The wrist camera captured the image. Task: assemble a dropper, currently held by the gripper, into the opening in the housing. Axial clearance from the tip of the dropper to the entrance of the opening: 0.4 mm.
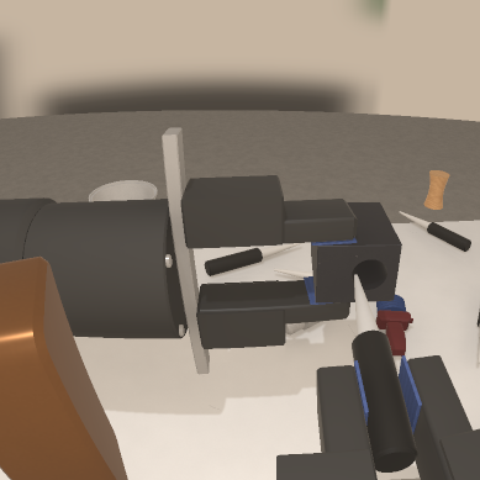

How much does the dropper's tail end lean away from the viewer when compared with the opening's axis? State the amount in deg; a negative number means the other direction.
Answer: -1

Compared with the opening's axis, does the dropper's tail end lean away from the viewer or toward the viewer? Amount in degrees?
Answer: 1 degree toward

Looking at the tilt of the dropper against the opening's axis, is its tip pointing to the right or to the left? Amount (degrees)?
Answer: 1 degree right

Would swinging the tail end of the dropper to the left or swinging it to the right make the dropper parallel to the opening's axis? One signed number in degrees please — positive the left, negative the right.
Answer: -1

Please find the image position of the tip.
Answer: (355, 276)

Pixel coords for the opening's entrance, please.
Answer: (369, 275)

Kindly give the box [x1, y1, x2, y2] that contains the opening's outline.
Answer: [351, 259, 387, 289]

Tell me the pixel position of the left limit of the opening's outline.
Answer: (352, 280)

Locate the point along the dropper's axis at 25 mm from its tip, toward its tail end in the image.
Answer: (363, 312)

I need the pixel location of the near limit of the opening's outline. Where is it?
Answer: (365, 260)

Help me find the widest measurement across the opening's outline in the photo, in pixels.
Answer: 36

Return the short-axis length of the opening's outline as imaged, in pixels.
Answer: 29

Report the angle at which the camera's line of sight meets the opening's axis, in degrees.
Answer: 35

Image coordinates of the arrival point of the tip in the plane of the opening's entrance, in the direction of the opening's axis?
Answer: (355, 275)
